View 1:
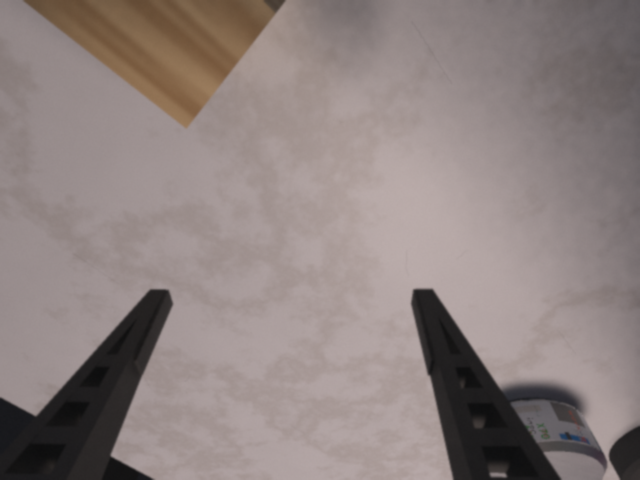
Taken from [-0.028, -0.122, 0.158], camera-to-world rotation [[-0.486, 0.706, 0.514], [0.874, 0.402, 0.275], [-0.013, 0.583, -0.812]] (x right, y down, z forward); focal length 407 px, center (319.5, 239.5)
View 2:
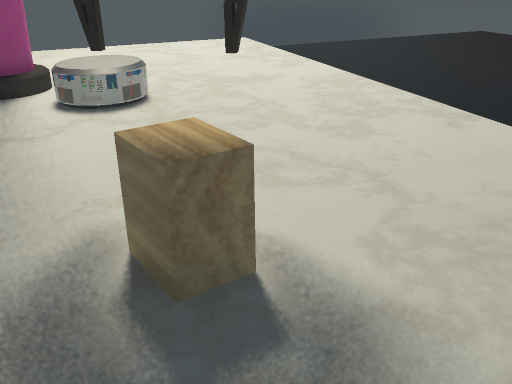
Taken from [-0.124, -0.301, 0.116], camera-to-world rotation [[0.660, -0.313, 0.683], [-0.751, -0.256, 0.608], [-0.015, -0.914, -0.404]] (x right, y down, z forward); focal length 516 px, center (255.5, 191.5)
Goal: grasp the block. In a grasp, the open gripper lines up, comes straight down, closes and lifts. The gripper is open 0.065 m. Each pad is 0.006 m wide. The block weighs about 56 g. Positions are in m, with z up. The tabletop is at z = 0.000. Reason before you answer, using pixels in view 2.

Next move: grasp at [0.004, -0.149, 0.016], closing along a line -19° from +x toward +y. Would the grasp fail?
Open fingertips: [113, 242] and [254, 205]
Their height above the table: 0.016 m
Way in: clear.
The fingers overlap it by 0.040 m from their tips.
Width at the pads: 0.036 m
Once gripped, the pads press on it head-on.
Weight: about 56 g
Center of mass: [185, 202], 0.005 m horizontally from the middle of where it's gripped
The pads can hold that.
Answer: No.
